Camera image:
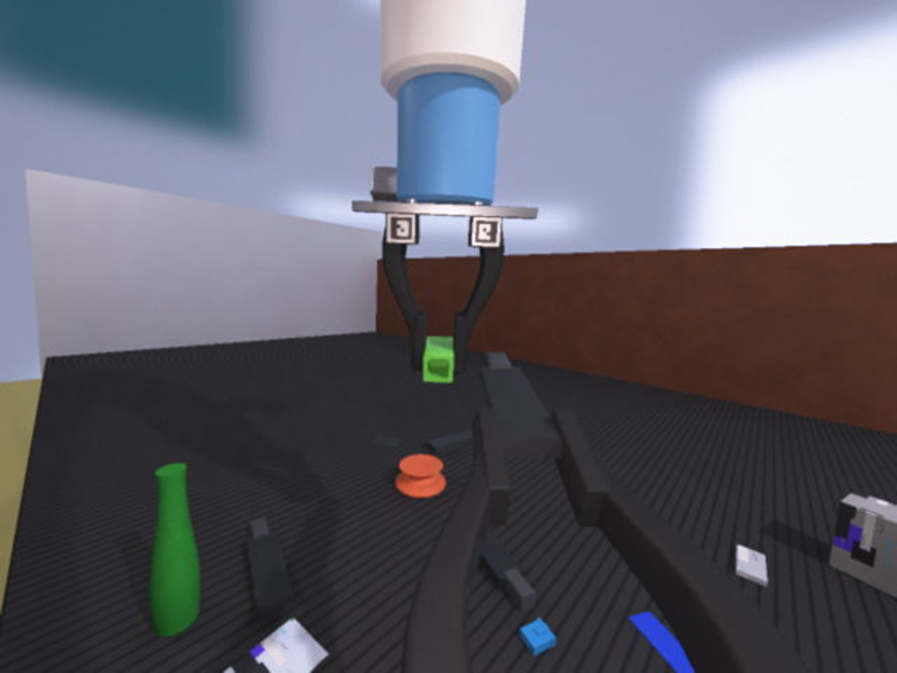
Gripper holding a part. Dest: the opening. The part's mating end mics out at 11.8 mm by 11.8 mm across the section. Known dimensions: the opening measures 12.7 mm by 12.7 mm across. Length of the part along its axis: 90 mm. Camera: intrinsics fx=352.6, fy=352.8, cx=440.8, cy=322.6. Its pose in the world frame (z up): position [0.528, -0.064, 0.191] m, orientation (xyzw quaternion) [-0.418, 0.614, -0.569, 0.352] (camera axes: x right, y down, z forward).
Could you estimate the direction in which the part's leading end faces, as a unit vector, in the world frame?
[0.91, -0.41, 0.12]
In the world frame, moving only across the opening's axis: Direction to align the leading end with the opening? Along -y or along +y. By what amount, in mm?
+y, 30.0 mm
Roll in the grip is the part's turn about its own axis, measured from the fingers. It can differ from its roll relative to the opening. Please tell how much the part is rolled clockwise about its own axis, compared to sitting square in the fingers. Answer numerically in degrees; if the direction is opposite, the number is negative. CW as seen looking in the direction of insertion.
0
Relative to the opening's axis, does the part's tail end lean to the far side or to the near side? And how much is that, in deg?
near side, 2°
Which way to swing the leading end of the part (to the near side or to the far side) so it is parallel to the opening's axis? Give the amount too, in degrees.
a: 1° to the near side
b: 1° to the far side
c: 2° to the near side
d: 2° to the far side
c
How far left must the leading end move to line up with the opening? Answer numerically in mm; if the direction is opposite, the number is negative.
33.9
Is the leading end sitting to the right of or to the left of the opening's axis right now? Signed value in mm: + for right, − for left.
33.9
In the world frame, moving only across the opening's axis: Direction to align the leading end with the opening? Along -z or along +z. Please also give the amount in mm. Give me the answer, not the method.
-z, 6.1 mm
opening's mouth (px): [438, 368]
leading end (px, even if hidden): [495, 361]
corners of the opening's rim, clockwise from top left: [427, 358], [449, 359], [448, 379], [427, 378]
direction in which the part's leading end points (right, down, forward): [0.01, -0.22, 0.98]
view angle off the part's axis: 20°
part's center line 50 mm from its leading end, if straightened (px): [509, 402]
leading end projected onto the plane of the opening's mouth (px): [495, 361]
